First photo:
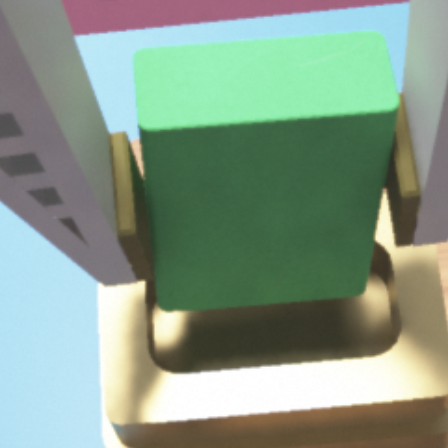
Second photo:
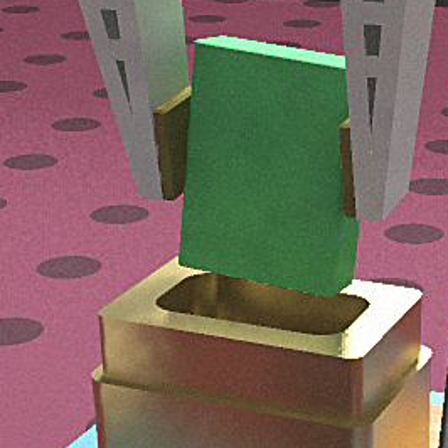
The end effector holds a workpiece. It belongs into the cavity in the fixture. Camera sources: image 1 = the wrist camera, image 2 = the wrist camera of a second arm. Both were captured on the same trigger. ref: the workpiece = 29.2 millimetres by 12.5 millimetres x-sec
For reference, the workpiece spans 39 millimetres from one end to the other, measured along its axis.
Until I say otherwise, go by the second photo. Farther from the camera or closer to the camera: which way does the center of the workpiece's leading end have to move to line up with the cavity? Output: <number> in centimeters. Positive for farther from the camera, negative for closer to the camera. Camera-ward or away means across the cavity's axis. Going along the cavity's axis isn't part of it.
-0.4
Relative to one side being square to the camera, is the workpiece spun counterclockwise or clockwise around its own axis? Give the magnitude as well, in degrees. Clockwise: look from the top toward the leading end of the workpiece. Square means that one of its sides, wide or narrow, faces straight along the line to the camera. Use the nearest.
clockwise, 22°
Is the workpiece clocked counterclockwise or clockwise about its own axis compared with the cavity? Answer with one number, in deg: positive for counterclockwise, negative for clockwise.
2
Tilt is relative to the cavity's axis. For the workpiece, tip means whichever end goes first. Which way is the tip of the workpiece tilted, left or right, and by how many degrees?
Left, 7 degrees
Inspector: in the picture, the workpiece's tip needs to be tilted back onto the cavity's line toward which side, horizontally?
Right
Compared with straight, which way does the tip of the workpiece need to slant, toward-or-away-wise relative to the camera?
Away from the camera
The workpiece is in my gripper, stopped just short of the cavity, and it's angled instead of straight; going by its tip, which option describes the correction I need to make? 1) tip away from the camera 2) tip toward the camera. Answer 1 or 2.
1
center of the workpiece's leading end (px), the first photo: x=258, y=268
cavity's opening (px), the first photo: x=271, y=304
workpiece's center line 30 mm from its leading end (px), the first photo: x=262, y=128
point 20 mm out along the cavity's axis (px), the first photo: x=266, y=241
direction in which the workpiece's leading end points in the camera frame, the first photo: [0.01, 0.50, 0.86]
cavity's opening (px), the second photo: x=263, y=302
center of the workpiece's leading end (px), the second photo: x=265, y=274
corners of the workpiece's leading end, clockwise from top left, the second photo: x=174, y=265, x=205, y=251, x=355, y=283, x=330, y=298
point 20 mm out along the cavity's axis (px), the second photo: x=259, y=192
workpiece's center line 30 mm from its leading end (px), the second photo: x=282, y=103
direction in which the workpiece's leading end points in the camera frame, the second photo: [-0.13, 0.93, 0.35]
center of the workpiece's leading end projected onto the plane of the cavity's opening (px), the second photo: x=266, y=293
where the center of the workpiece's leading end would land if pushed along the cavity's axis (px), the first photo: x=259, y=278
